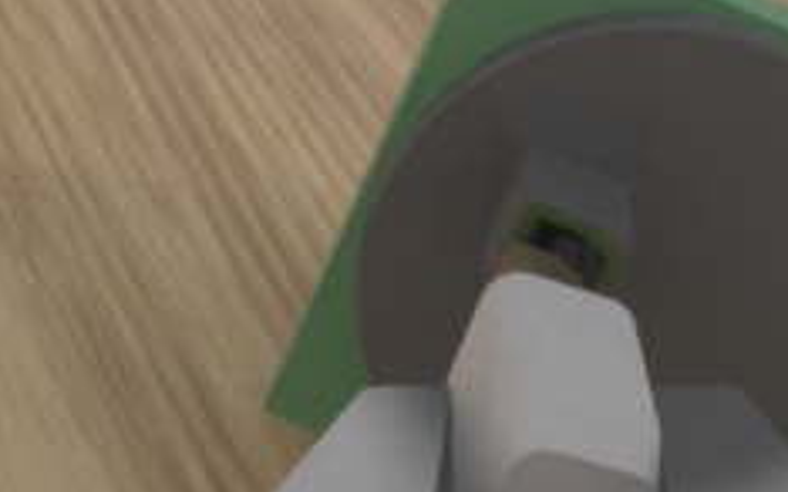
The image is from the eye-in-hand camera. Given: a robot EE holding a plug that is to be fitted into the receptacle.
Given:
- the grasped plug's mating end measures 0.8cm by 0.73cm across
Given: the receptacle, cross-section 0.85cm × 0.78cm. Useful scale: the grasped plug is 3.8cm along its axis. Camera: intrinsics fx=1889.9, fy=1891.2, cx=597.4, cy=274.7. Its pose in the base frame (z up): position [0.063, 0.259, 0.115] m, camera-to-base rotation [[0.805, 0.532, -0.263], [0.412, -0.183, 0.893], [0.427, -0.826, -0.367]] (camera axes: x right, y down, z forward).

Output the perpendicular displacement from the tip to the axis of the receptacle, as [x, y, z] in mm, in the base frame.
[2.3, 1.2, -0.1]

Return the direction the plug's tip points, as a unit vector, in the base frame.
[-0.55, 0.83, 0.01]

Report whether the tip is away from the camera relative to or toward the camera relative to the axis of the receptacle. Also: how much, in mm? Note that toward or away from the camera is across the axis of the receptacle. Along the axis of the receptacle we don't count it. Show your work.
Tip at (530, 288), receptacle at (557, 271)
Gap along the axis ≈ 6.5 mm
Pushed straight in, it lands at (531, 258)
Its miss has a component of 11.6 px toward the camera
Scale that way ≈ 9.92 px/mm
Offset = 11.6 / 9.92 = 1.2 mm
Answer: 1.2 mm toward

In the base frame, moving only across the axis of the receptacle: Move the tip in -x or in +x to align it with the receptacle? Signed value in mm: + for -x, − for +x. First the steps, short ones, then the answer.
Move right ≈ 2.3 mm, along [0.81, 0.43, 0.40]
Move away from the camera ≈ 1.2 mm, along [0.35, 0.19, -0.92]
x: 2.3 × 0.81 + 1.2 × 0.35 = 2.3 mm
Answer: -2.3

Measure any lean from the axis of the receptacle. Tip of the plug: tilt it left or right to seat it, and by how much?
Right by 5°

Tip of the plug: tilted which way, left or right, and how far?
5° to the left

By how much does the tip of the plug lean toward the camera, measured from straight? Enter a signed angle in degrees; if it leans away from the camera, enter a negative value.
2°

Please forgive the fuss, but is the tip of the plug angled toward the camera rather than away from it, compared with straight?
Yes

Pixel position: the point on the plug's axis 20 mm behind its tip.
(547, 404)

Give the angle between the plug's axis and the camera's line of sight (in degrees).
28

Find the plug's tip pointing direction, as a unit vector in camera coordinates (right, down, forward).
[-0.10, -0.45, 0.89]

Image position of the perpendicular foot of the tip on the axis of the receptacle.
(556, 301)

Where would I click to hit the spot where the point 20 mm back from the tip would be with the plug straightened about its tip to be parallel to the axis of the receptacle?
(527, 394)
